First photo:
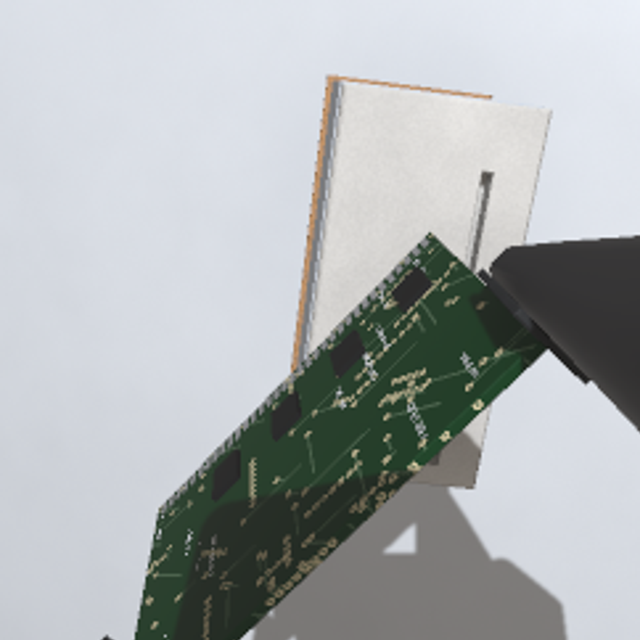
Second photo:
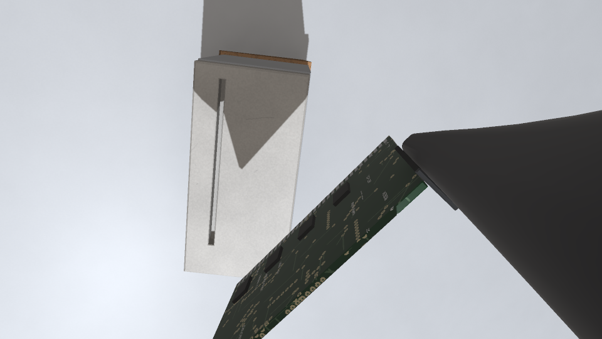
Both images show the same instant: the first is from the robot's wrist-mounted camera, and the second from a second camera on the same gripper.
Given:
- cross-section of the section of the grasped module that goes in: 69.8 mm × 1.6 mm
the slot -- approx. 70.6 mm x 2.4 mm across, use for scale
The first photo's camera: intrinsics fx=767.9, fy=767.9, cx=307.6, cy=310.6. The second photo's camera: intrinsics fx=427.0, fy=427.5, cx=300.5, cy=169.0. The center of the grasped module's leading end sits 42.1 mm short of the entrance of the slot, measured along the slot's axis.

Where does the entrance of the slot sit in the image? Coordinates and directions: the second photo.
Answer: (216, 166)

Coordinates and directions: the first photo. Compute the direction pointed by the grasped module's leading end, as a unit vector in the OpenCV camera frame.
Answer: [-0.08, -0.32, 0.94]

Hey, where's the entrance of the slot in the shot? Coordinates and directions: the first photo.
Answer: (459, 327)

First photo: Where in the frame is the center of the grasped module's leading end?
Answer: (291, 378)

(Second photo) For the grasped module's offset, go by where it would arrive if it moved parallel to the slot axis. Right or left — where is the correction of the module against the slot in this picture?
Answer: Left

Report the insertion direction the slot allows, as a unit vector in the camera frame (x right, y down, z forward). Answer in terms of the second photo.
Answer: [0.00, -0.28, 0.96]

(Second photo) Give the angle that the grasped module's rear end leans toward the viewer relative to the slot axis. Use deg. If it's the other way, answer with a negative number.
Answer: 1

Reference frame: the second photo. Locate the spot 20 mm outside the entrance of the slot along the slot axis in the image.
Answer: (206, 182)

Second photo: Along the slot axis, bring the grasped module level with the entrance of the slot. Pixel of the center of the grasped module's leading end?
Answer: (307, 175)

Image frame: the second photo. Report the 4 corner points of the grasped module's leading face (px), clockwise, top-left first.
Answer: (239, 281), (385, 138), (389, 142), (243, 284)

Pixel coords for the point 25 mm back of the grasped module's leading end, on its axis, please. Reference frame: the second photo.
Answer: (304, 248)

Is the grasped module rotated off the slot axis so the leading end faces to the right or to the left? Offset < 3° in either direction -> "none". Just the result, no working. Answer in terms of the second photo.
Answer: right

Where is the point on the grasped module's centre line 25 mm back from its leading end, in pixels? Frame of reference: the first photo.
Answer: (301, 449)

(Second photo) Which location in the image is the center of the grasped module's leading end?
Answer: (310, 215)

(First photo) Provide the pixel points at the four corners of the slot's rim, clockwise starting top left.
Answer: (482, 175), (493, 176), (438, 463), (428, 462)

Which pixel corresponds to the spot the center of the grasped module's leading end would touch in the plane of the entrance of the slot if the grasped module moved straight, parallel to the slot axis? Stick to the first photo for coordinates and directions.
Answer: (295, 310)

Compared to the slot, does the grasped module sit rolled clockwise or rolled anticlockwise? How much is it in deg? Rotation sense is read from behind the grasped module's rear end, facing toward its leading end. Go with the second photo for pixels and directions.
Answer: 36° clockwise
